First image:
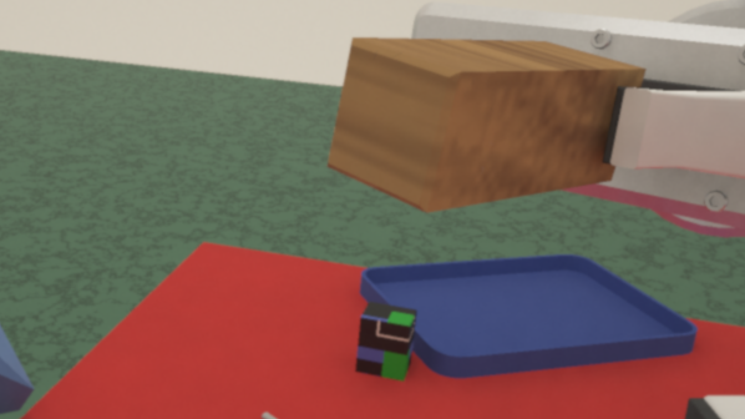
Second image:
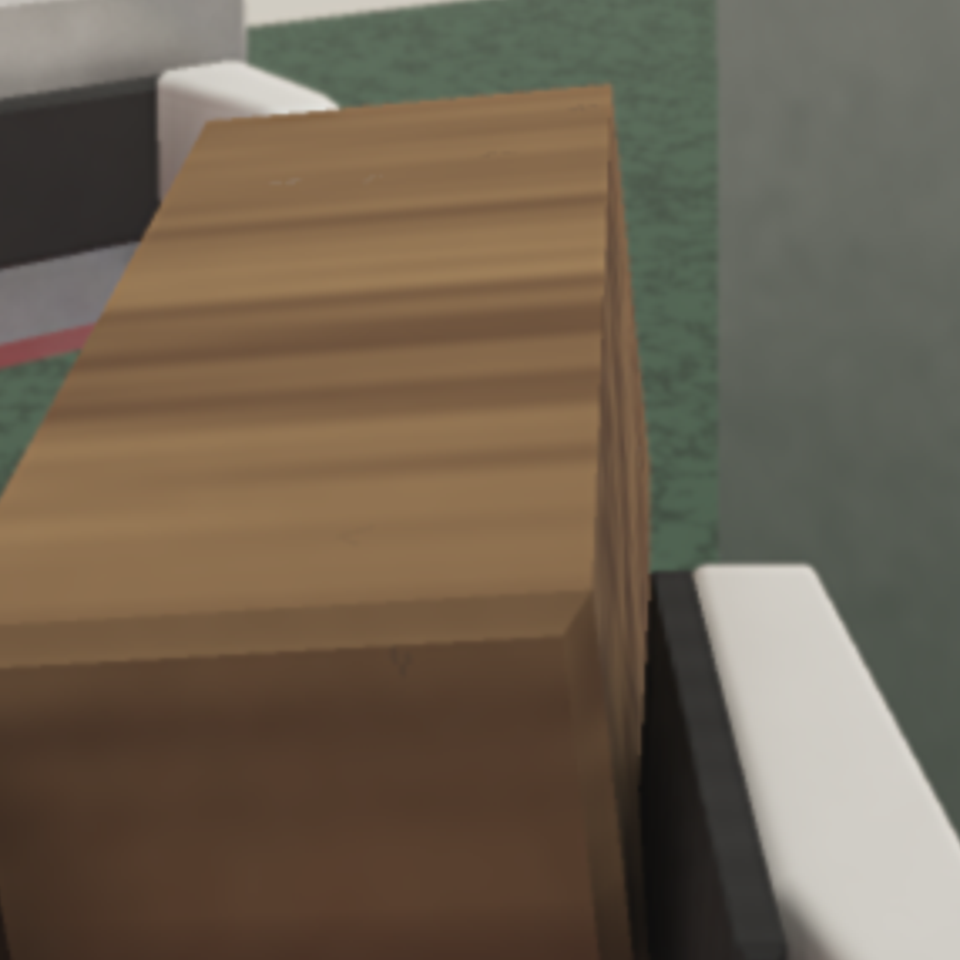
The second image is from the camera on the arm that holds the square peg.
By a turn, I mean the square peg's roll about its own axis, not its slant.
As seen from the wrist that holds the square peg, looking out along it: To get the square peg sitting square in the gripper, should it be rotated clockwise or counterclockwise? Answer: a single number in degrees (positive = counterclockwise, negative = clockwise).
-7.4
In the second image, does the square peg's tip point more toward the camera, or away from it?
away
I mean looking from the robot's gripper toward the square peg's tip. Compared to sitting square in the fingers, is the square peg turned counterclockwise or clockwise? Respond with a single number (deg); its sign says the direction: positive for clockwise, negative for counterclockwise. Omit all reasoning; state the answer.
-7.4
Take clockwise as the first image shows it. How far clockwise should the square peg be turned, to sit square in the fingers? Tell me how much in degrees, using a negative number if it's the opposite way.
-7.4
